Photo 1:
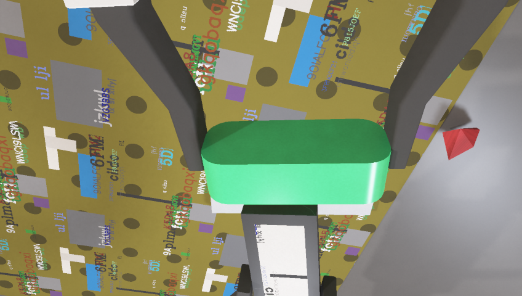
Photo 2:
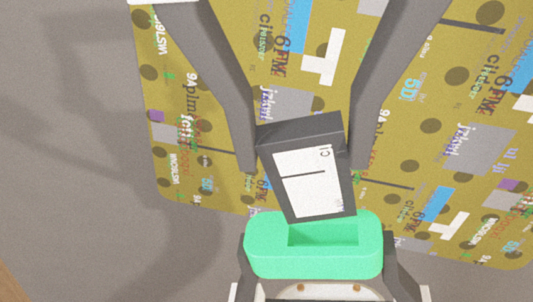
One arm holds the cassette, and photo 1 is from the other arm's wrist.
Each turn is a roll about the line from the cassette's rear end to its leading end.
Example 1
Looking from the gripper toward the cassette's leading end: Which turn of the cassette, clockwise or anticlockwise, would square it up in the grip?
Clockwise

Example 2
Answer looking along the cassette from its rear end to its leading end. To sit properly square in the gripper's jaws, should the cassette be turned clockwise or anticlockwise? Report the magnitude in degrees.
Clockwise, 2.6°

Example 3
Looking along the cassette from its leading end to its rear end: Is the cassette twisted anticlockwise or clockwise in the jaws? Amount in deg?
Clockwise, 2.6°
